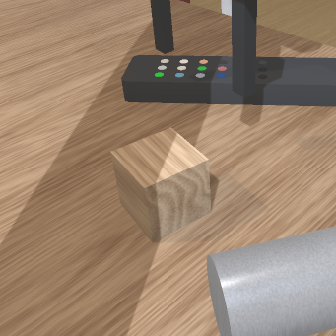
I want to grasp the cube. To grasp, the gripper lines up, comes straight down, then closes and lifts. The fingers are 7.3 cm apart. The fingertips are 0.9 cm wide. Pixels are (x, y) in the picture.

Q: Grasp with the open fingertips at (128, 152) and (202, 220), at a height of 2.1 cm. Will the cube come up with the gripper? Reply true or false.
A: true
